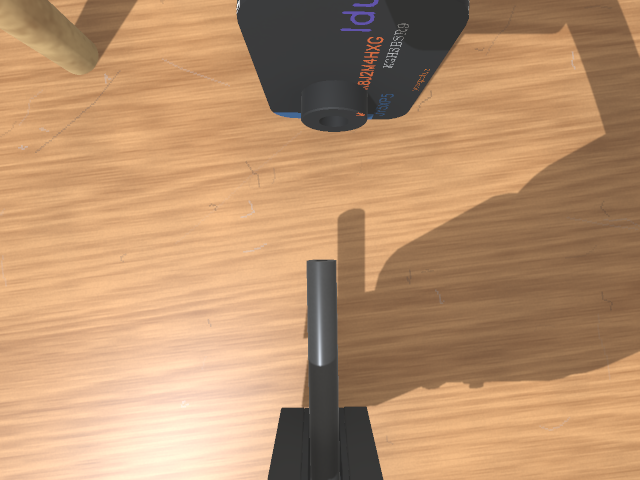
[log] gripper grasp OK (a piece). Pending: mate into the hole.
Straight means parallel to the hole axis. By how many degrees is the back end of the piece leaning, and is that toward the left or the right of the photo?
2°, toward the right.
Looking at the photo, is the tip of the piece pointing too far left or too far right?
It's pointing too far left.
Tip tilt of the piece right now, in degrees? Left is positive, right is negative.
+2°
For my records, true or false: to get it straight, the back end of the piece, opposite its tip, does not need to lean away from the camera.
True
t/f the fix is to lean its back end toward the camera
true
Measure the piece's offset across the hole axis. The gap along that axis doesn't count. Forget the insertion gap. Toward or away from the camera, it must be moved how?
Away from the camera
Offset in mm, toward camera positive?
1.7 mm
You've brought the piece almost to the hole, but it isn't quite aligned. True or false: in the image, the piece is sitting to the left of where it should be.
True
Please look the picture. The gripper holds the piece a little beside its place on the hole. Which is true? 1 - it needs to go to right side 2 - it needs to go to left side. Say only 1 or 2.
1
